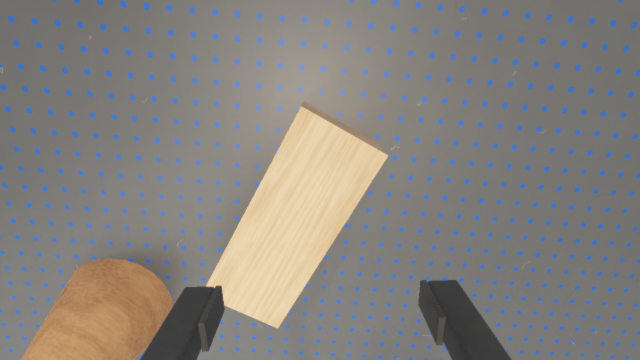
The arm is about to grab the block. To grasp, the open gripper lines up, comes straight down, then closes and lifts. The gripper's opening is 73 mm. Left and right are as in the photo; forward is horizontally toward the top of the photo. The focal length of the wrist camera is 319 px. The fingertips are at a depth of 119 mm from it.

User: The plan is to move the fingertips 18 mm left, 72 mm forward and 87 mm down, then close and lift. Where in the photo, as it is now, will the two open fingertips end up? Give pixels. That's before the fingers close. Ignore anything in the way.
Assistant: [222, 88] and [352, 85]

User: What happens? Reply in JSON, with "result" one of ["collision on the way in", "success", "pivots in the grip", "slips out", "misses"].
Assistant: {"result": "misses"}

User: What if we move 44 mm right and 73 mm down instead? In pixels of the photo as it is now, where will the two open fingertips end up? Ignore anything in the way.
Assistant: [331, 215] and [454, 212]

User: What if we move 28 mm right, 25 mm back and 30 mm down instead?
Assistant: [303, 299] and [452, 296]
